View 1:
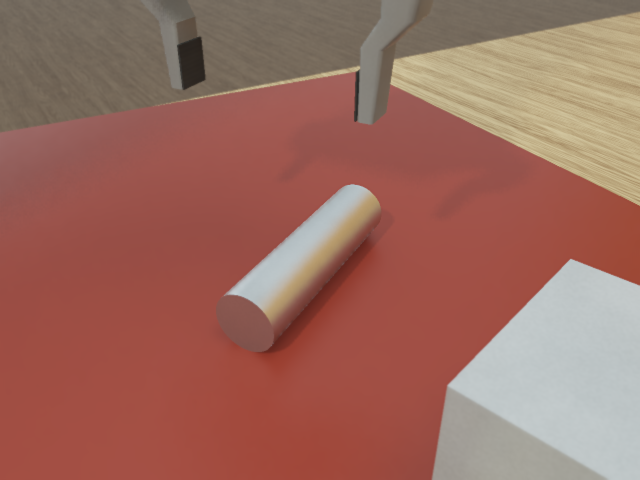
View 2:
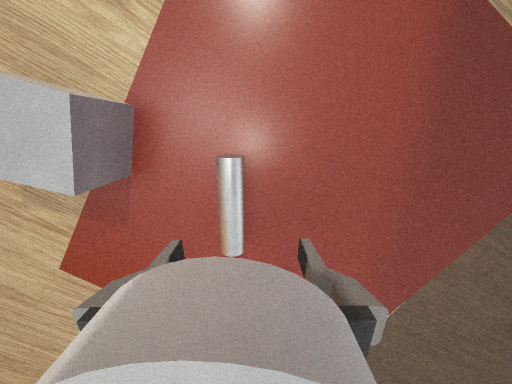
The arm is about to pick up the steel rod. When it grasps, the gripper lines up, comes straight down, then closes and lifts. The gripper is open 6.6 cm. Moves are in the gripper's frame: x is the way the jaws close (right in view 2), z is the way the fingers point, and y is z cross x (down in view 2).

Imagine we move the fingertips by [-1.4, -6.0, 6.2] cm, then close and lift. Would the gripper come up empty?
Yes

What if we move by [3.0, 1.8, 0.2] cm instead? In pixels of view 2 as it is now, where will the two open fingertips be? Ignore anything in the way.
[237, 272] and [345, 271]

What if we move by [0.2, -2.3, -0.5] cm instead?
[177, 217] and [306, 216]

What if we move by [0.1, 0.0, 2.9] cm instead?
[199, 224] and [290, 223]

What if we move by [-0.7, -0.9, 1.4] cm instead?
[179, 223] and [283, 222]
